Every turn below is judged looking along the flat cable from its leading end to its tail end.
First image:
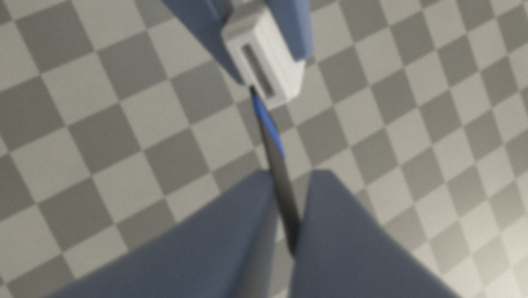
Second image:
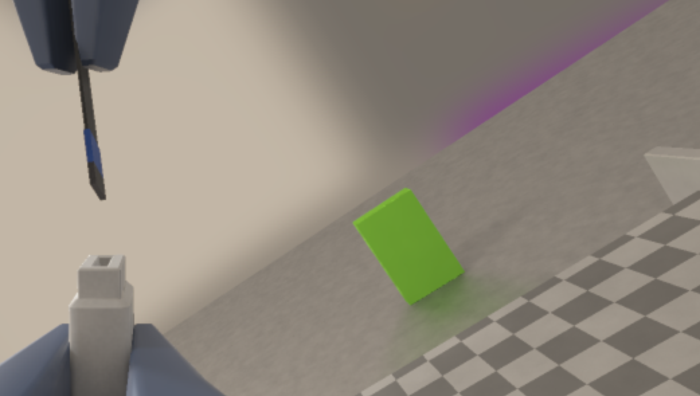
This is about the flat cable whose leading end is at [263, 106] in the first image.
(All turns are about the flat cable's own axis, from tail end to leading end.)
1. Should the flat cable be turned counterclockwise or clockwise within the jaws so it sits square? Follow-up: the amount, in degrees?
counterclockwise, 19°
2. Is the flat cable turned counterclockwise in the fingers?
no
